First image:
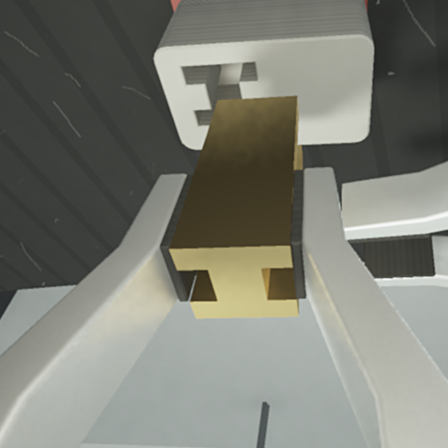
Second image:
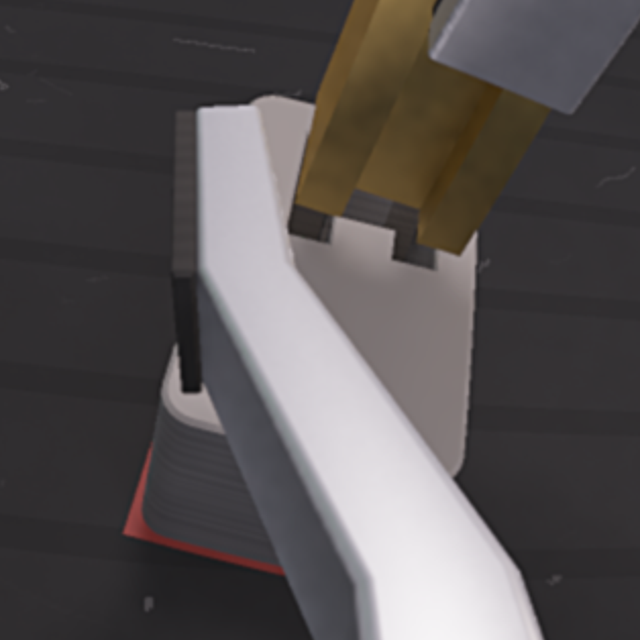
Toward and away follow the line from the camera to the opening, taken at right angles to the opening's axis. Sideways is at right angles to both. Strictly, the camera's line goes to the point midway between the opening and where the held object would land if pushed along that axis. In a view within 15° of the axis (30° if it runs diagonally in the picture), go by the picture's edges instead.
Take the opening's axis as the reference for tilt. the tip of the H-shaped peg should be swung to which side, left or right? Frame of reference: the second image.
right
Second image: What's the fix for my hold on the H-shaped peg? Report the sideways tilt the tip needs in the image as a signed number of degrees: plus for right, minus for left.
6°
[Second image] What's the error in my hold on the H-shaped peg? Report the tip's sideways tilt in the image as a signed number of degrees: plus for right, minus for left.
-6°
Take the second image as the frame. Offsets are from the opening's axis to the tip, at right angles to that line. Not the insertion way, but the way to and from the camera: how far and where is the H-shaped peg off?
15.8 mm too close to the camera
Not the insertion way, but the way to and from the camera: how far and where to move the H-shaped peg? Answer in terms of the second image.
15.8 mm farther from the camera
